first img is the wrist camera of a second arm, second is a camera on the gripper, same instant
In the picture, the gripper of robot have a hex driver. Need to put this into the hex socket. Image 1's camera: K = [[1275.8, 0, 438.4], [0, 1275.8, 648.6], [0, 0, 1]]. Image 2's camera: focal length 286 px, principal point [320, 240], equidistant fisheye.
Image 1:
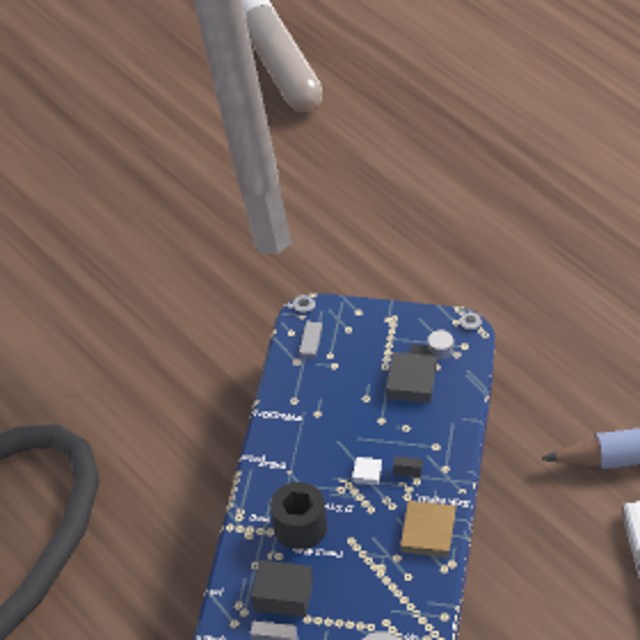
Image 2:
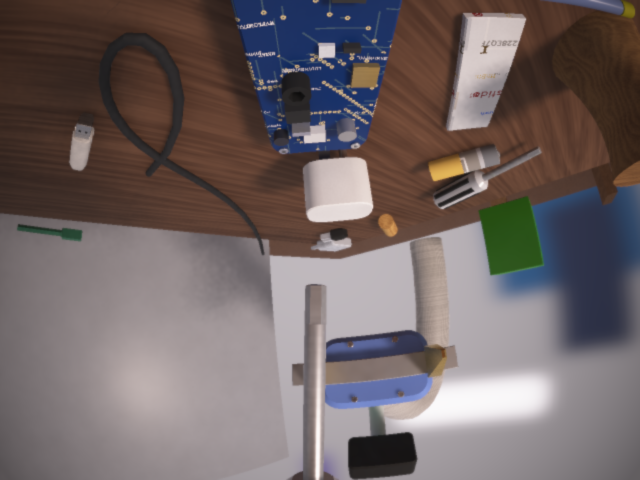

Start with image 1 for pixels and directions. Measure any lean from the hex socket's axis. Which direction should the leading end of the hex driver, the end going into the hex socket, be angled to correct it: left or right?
left
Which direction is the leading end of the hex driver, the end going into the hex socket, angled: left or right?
right
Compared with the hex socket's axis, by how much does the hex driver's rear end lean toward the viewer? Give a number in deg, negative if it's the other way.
-4.7
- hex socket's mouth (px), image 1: [297, 503]
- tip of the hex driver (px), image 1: [272, 244]
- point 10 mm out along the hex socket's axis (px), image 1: [292, 468]
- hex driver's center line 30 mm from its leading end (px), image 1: [225, 37]
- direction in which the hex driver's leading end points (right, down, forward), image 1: [0.08, 0.56, 0.83]
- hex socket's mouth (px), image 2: [296, 96]
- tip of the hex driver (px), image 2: [316, 285]
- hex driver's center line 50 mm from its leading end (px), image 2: [313, 466]
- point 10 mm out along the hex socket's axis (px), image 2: [298, 120]
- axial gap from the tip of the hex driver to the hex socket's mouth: 60 mm
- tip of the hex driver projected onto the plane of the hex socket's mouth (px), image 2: [301, 96]
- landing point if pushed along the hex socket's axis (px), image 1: [305, 505]
